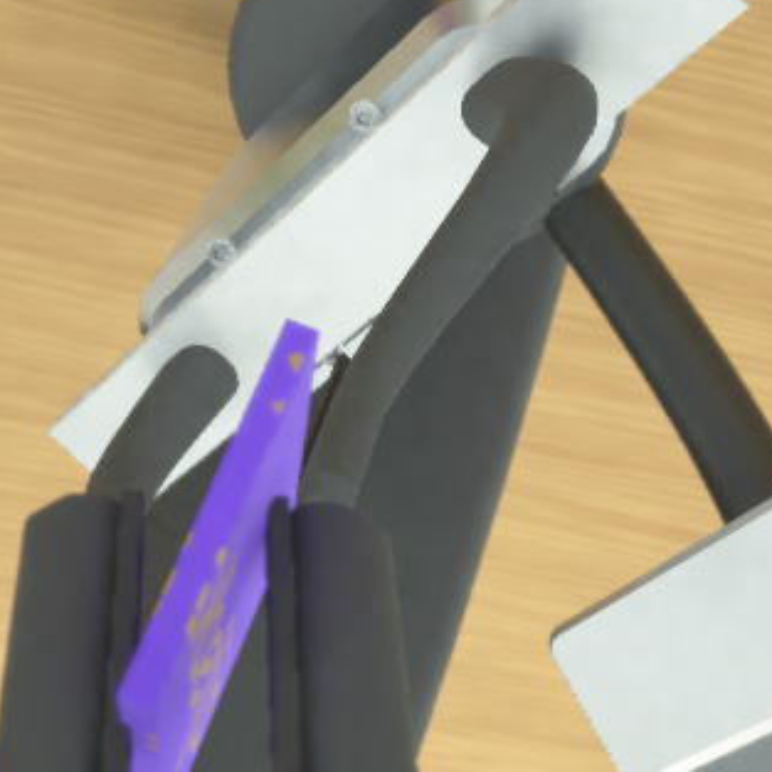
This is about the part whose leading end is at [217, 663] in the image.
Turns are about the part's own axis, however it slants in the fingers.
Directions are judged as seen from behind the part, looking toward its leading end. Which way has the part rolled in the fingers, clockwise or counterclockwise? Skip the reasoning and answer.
clockwise
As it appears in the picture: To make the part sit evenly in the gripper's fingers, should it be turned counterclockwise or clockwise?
counterclockwise
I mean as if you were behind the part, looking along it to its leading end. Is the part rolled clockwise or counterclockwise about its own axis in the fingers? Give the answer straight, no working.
clockwise
